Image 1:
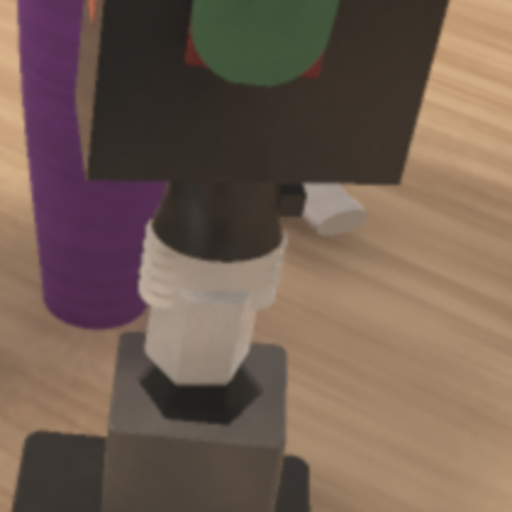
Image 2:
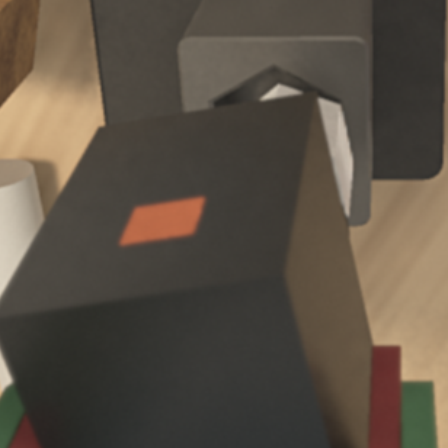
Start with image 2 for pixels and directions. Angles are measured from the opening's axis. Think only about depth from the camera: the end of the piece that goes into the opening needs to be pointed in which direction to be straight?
Away from the camera

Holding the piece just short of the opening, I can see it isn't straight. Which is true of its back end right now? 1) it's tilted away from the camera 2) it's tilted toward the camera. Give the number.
1

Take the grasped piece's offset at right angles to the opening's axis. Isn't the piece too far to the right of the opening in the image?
Yes

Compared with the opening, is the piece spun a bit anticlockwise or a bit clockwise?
anticlockwise

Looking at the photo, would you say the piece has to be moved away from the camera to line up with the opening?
Yes

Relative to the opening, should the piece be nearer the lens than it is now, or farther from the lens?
Farther

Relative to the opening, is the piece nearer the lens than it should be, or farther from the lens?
Nearer
